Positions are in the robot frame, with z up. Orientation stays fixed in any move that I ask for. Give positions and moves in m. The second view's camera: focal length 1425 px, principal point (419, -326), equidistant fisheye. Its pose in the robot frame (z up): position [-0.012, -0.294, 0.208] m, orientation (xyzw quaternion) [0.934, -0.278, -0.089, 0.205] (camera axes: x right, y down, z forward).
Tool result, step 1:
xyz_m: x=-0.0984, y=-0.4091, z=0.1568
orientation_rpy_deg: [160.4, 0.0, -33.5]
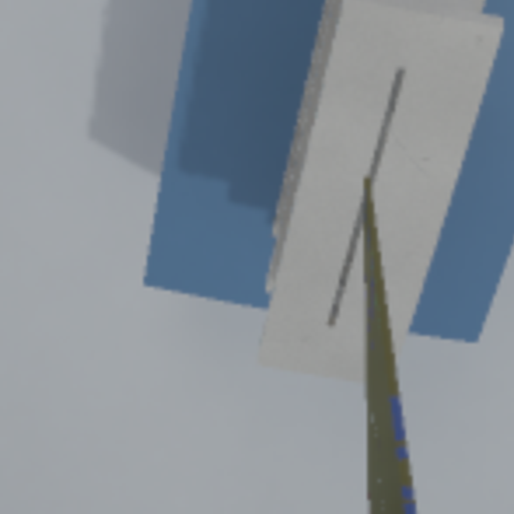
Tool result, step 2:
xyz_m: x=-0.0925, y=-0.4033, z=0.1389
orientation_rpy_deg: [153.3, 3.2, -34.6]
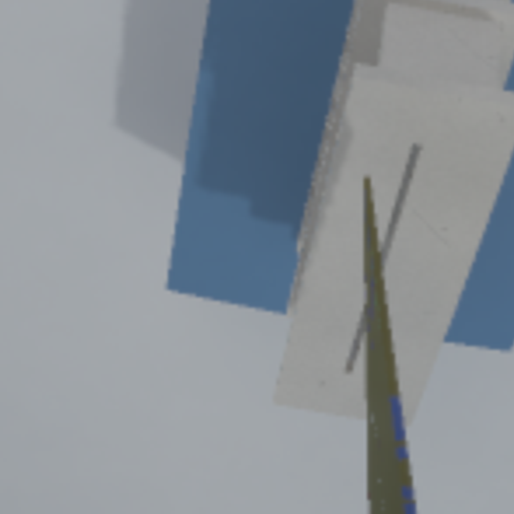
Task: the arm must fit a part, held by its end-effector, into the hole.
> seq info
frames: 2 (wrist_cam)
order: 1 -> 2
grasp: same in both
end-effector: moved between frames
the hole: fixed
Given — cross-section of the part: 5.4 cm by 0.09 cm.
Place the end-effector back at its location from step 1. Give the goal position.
x=-0.0984, y=-0.4091, z=0.1568
